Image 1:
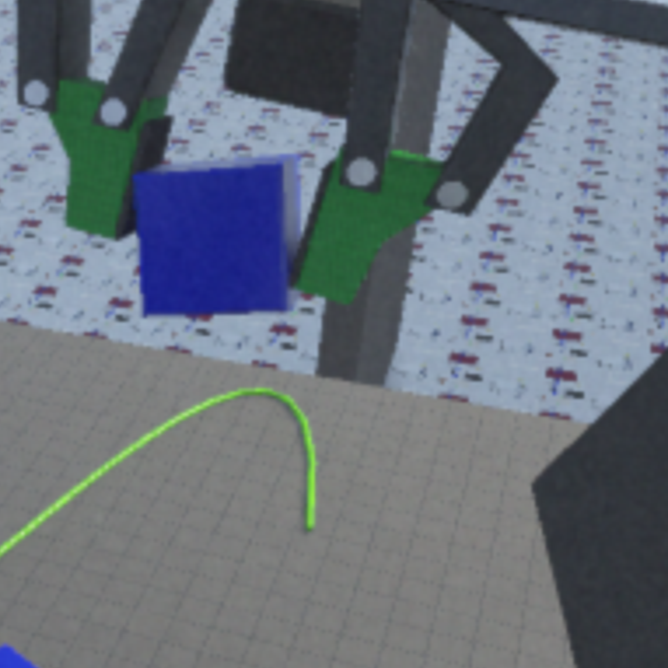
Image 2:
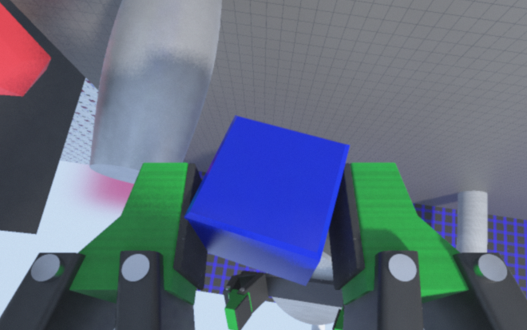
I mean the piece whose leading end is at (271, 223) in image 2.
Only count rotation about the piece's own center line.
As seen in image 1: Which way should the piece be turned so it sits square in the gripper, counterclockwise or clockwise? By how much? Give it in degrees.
18° clockwise
